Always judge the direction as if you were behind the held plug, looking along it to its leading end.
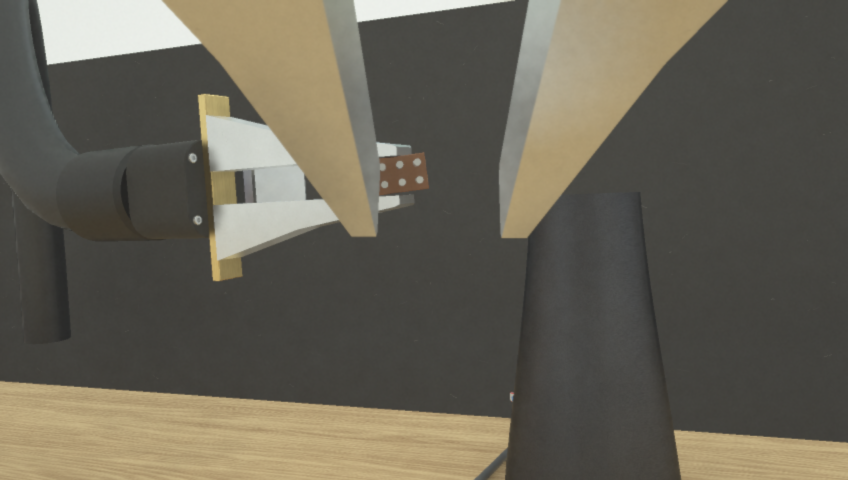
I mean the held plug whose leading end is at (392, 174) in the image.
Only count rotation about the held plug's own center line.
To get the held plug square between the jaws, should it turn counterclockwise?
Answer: yes
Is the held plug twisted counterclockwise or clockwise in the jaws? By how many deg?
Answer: clockwise, 5°
